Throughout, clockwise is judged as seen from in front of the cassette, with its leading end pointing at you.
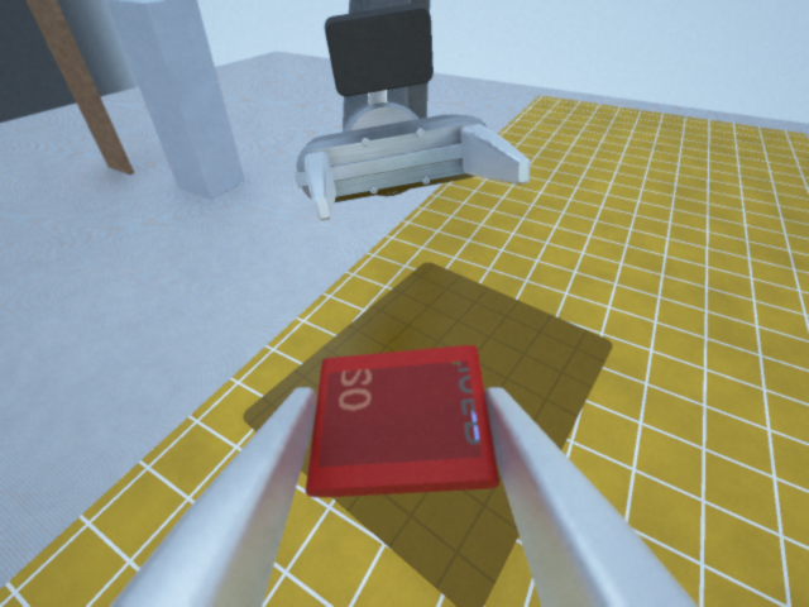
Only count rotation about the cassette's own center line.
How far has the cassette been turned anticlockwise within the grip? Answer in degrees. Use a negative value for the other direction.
-8.7

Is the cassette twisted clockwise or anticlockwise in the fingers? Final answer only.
clockwise
